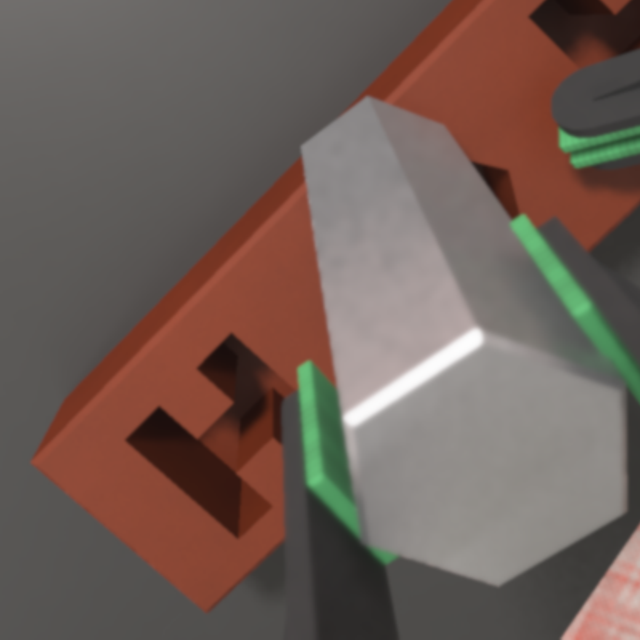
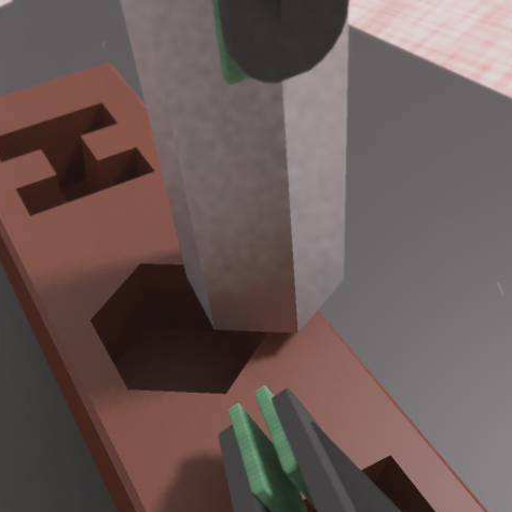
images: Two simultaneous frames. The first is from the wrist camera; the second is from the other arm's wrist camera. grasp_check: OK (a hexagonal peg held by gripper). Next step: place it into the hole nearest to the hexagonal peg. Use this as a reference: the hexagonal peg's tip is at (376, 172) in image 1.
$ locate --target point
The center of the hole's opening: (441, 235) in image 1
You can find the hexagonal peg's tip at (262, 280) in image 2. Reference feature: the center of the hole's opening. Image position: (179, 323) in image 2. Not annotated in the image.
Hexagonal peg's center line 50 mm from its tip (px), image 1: (420, 287)
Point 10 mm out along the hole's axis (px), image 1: (451, 248)
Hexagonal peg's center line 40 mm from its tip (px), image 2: (245, 130)
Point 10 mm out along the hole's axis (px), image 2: (179, 294)
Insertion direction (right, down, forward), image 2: [0.06, 0.63, 0.78]
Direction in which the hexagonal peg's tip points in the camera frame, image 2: [0.22, 0.65, 0.73]
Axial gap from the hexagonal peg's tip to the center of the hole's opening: 3.1 mm
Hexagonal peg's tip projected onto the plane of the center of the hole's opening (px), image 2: (261, 289)
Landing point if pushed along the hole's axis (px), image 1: (374, 170)
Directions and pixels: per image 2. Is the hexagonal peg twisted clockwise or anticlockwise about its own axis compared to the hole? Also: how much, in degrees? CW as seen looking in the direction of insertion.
Clockwise, 8°
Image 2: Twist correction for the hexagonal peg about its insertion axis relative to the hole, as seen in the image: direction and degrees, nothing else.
counterclockwise 8°
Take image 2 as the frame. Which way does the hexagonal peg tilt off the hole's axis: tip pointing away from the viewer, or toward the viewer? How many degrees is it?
Toward, 1°
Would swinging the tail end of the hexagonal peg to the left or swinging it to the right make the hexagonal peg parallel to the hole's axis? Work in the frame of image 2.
Right
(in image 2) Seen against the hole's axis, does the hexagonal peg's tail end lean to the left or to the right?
Left
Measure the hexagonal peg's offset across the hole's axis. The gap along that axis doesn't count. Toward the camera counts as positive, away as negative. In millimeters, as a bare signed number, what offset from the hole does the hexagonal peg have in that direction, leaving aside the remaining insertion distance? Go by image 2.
-11.4
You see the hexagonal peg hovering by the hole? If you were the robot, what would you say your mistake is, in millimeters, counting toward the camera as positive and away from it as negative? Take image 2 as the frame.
-11.4 mm
